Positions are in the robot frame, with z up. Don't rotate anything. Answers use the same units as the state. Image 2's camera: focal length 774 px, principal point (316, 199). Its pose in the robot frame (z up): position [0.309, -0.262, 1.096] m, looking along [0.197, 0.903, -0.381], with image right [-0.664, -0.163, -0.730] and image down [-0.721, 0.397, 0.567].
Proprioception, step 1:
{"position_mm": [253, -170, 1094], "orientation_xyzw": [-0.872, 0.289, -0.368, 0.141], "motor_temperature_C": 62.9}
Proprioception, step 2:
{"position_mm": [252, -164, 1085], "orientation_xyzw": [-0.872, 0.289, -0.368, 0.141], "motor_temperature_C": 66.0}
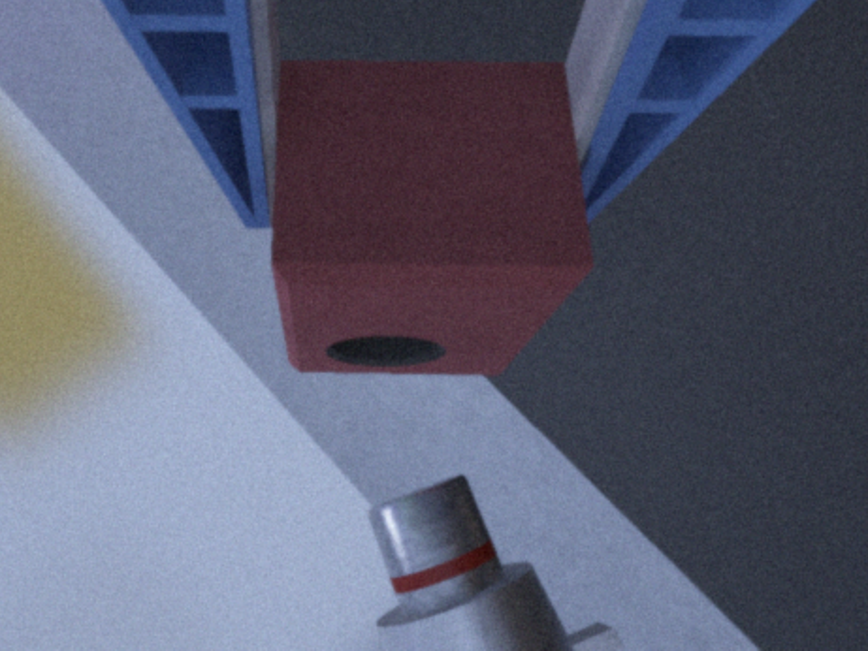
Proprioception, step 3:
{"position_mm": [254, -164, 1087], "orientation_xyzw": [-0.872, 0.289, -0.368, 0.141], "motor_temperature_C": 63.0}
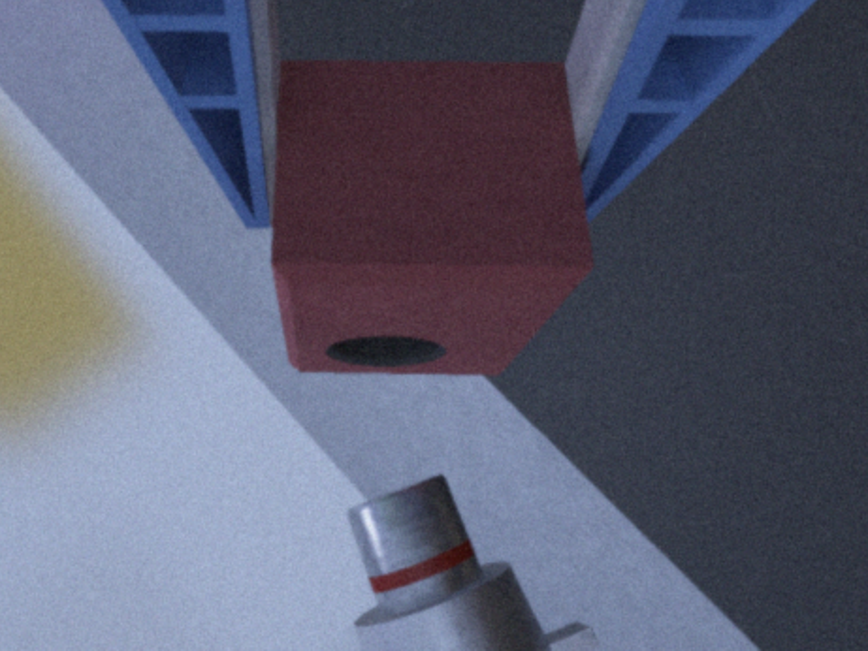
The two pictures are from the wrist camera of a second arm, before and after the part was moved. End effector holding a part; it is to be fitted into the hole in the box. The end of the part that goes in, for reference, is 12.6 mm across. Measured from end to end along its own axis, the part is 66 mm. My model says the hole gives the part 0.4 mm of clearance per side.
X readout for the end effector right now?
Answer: 254
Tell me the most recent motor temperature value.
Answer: 63.0 C
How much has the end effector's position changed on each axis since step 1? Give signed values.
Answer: [1, 6, -7]
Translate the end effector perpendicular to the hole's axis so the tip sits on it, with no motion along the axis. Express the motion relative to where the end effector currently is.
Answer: [1, -5, 1]
